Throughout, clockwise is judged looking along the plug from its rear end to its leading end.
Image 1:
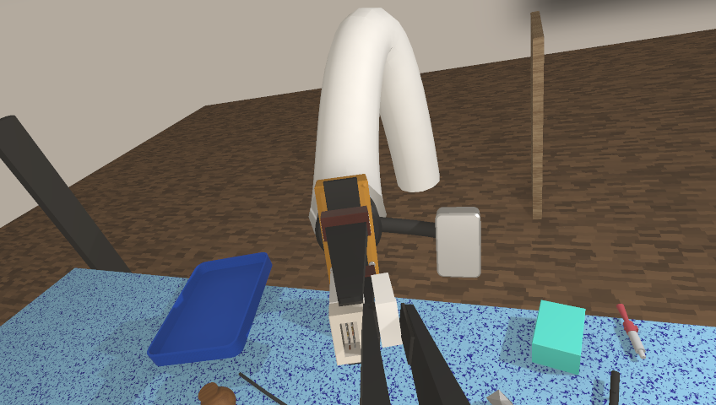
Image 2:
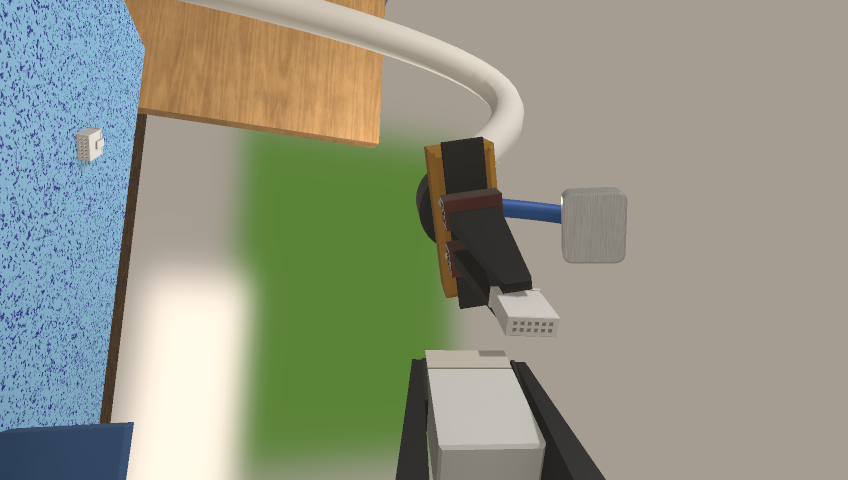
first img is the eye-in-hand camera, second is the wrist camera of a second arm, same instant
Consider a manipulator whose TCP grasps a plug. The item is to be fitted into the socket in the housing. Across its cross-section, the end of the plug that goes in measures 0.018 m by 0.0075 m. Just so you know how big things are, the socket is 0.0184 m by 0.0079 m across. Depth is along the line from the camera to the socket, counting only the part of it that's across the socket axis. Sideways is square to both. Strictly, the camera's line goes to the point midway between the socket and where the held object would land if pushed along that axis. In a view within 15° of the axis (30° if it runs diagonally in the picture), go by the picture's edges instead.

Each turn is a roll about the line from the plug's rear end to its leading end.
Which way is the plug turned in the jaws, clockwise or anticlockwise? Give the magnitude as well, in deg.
12 degrees anticlockwise
